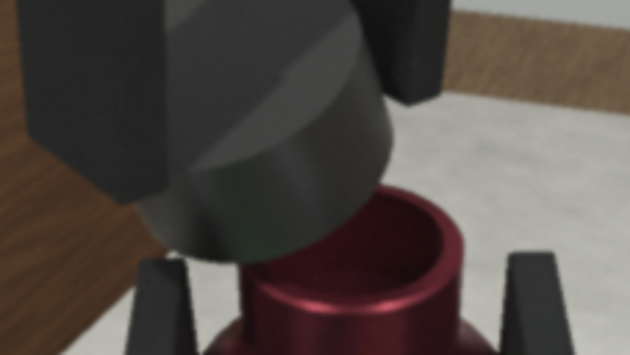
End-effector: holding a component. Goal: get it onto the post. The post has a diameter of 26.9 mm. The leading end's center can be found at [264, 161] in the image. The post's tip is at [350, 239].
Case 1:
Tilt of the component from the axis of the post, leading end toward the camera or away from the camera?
Away
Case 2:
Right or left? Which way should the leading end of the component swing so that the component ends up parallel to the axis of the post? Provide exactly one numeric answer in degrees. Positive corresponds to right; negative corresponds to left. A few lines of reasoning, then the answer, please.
Leading end at [264, 161]
10 mm back along its center line: [236, 99]
If it were straight, that would be at [260, 84]
The difference has a component of 24.5 px left
At about 9.09 px/mm, that's 24.5 / 9.09 = 2.7 mm
Its tail end leans asin(2.7 / 10) = 16° that way, so its leading end points right
So: -16
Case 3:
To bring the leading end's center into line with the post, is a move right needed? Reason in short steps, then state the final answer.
Leading end at [264, 161], post at [350, 239]
Gap along the axis ≈ 7.8 mm
Pushed straight on, it lands at [267, 218]
Its miss has a component of 82.7 px left
Scale that way ≈ 8.48 px/mm
Offset = 82.7 / 8.48 = 9.8 mm
So: Yes
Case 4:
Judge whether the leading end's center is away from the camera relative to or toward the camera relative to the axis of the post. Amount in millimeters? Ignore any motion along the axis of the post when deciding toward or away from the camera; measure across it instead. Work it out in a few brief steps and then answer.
Leading end at [264, 161], post at [350, 239]
Gap along the axis ≈ 7.8 mm
Pushed straight on, it lands at [267, 218]
Its miss has a component of 22.8 px away from the camera
Scale that way ≈ 4.75 px/mm
Offset = 22.8 / 4.75 = 4.8 mm
So: Away, 4.8 mm
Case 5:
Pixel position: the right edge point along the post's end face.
[460, 237]
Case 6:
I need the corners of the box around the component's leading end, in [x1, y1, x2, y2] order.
[139, 69, 394, 266]
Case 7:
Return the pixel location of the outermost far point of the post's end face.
[346, 180]
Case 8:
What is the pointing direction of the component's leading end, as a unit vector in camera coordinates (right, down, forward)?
[0.26, 0.60, 0.76]
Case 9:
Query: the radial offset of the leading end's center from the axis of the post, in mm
10.9 mm
